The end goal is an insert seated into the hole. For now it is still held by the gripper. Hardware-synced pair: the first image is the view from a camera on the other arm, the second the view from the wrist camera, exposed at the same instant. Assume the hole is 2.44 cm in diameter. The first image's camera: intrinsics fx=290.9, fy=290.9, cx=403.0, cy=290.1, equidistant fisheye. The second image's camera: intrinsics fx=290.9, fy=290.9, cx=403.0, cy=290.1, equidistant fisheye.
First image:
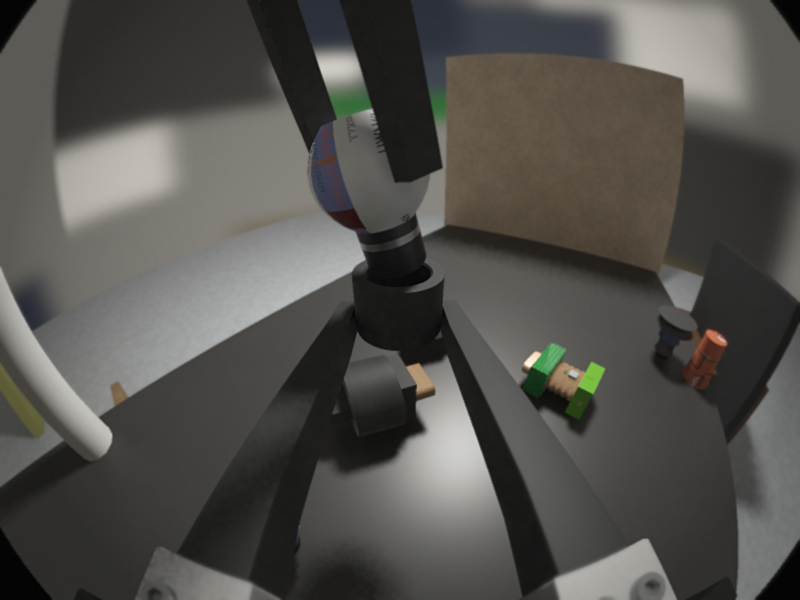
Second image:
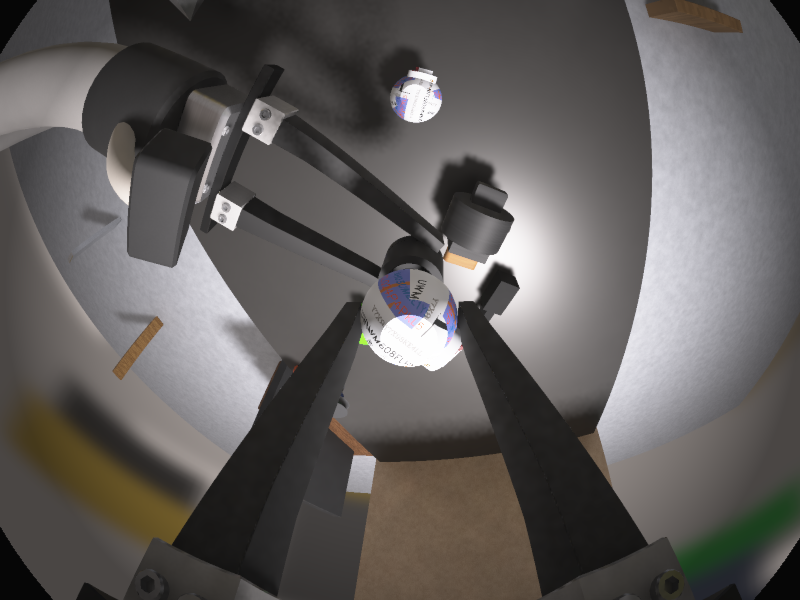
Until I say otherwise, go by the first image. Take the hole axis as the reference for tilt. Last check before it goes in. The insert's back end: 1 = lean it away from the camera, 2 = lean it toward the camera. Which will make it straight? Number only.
1
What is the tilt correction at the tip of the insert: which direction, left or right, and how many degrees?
Left, 15°
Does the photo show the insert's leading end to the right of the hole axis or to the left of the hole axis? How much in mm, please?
0.1 mm right
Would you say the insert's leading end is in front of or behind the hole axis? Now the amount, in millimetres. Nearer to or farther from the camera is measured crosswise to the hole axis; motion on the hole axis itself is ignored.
0.4 mm in front
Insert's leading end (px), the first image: [398, 263]
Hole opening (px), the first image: [398, 270]
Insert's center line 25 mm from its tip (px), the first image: [377, 198]
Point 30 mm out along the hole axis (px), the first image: [397, 189]
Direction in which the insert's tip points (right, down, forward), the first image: [0.26, 0.80, 0.54]
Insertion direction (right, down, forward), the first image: [0.00, 0.88, 0.47]
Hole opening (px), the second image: [410, 284]
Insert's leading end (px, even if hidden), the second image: [409, 287]
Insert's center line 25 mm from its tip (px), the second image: [409, 307]
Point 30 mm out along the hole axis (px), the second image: [404, 322]
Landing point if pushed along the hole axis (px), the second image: [409, 284]
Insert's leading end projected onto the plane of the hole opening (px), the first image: [398, 271]
